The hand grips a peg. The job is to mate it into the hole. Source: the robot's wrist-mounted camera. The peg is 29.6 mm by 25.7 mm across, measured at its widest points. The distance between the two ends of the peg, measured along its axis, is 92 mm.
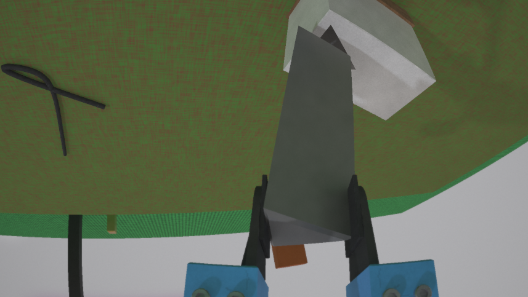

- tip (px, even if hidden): [315, 51]
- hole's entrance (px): [328, 54]
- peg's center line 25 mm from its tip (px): [312, 83]
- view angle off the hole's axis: 37°
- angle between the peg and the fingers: 6°
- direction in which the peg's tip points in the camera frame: [0.11, -0.82, 0.56]

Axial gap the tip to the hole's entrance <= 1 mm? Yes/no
no
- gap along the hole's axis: 11 mm
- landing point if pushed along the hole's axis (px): [315, 39]

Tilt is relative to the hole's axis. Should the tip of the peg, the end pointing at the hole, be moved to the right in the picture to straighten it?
No

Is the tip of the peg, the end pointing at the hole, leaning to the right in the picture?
Yes

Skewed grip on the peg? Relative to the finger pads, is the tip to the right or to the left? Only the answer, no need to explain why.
right

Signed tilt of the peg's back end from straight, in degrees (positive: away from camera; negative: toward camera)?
-3°

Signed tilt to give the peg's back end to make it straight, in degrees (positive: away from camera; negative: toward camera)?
+3°

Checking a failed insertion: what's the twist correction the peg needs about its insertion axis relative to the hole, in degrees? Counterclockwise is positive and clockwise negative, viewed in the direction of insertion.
-30°

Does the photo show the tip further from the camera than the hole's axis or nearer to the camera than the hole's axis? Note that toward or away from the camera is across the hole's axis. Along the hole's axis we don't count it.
nearer
